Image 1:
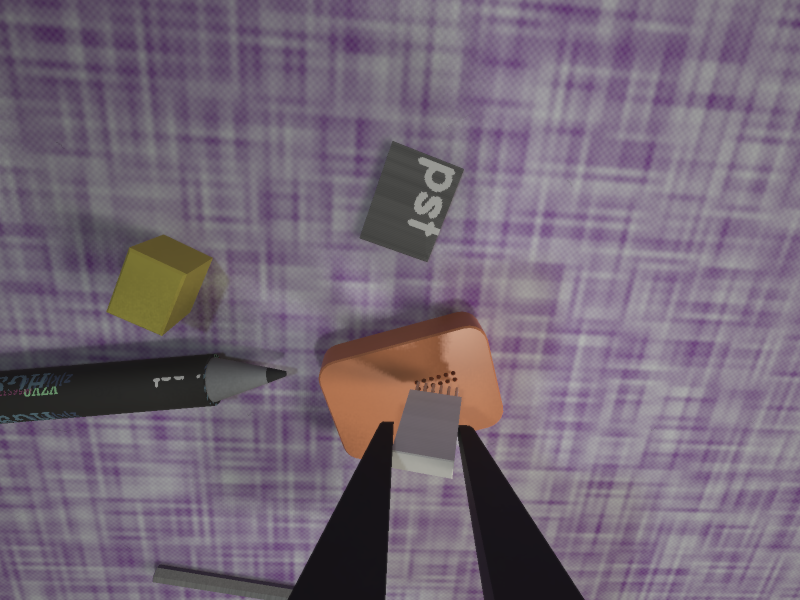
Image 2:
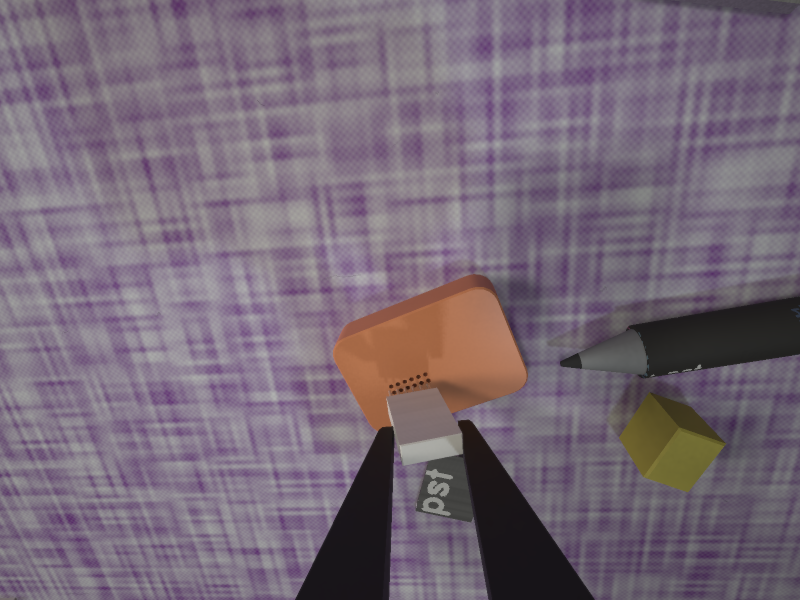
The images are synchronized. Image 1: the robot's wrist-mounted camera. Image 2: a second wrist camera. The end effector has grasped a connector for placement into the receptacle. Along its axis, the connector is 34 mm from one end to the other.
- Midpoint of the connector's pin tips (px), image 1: (437, 388)
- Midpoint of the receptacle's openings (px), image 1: (435, 381)
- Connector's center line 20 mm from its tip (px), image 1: (429, 429)
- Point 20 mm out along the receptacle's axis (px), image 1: (443, 414)
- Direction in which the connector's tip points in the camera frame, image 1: [0.20, -0.39, 0.90]
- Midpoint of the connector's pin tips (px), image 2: (409, 391)
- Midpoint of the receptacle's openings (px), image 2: (409, 383)
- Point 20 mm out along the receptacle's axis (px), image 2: (406, 419)
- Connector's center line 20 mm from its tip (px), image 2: (421, 422)
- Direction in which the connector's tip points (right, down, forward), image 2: [-0.15, -0.23, 0.96]
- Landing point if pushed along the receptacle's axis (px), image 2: (409, 383)
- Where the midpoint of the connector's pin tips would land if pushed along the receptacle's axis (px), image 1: (435, 381)

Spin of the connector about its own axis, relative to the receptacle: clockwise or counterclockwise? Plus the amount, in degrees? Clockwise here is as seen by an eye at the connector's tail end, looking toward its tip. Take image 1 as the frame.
18° clockwise

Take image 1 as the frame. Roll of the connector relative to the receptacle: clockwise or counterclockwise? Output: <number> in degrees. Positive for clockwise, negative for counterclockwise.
18

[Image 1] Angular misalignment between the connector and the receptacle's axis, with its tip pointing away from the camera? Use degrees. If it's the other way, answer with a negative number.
-2

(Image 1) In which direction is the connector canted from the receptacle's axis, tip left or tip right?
Right

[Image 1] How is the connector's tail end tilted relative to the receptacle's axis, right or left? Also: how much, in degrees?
15° left

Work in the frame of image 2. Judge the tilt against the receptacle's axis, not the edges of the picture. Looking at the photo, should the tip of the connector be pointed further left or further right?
It should be pointed further right.

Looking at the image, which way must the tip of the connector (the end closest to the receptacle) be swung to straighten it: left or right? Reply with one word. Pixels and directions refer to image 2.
right
